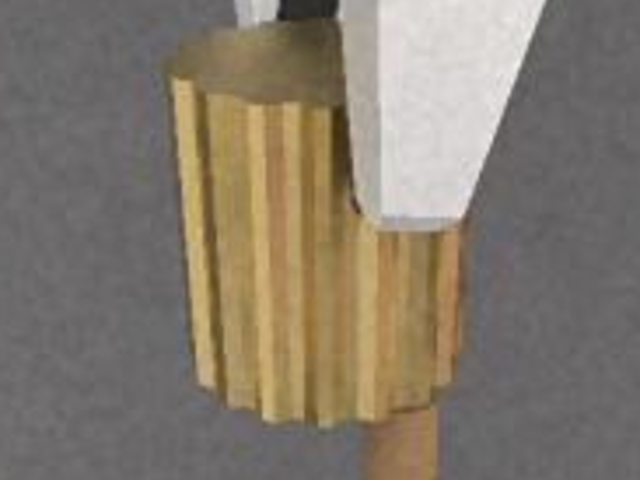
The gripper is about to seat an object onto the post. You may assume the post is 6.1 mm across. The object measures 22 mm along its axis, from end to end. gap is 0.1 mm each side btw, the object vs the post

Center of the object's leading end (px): (324, 354)
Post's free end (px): (399, 397)
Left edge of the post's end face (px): (360, 398)
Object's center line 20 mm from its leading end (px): (322, 84)
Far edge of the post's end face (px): (397, 381)
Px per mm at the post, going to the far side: 5.3
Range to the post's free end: 9.2 cm
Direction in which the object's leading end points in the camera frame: [0.00, 0.79, 0.61]
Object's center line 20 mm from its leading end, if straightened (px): (315, 76)
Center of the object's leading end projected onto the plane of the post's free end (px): (326, 407)
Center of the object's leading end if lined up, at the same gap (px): (399, 345)
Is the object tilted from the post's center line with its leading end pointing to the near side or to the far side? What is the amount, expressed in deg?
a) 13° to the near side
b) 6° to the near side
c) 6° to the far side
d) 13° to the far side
c
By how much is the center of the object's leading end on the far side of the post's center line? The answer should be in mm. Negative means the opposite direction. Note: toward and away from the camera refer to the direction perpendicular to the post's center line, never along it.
-1.6
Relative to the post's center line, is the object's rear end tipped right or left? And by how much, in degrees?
Right, 1°
